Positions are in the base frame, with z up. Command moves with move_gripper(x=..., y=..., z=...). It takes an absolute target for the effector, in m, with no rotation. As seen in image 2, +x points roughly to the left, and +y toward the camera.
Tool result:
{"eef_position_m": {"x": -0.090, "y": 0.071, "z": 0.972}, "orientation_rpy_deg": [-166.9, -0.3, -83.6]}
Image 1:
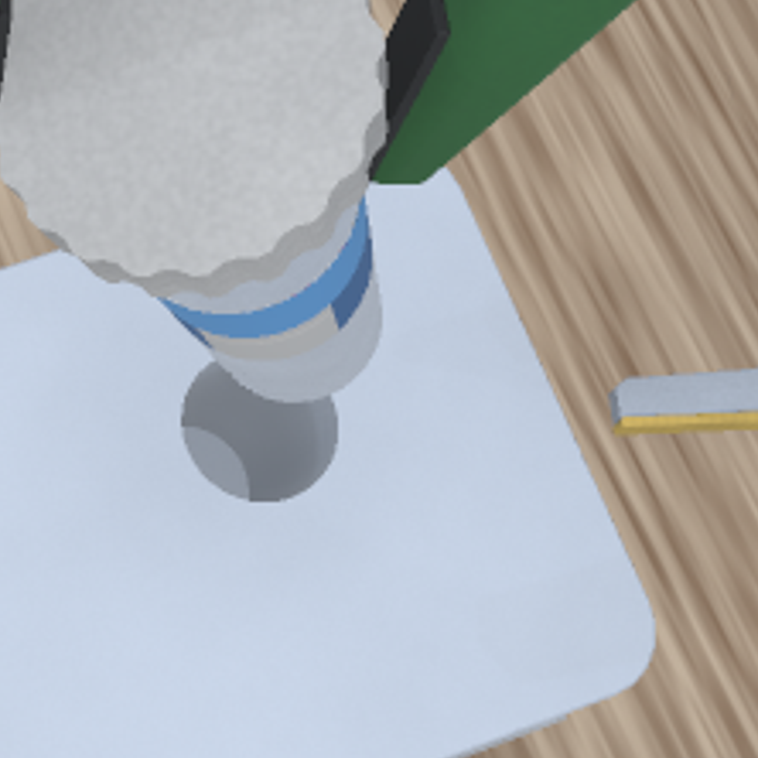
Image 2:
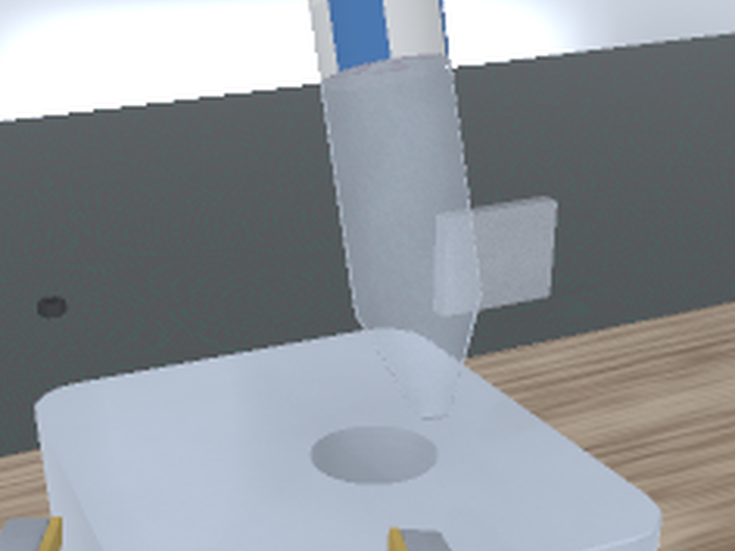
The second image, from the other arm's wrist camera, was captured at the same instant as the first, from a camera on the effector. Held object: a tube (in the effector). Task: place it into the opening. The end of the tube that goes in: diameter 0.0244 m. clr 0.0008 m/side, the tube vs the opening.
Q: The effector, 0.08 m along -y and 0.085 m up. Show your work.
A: Now at {"x": -0.090, "y": 0.071, "z": 0.972}
Move by {"x": 0.000, "y": -0.080, "z": 0.085}
x: -0.090 + 0.000 = -0.090
y: 0.071 - 0.080 = -0.009
z: 0.972 + 0.085 = 1.057
=> move_gripper(x=-0.090, y=-0.009, z=1.057)
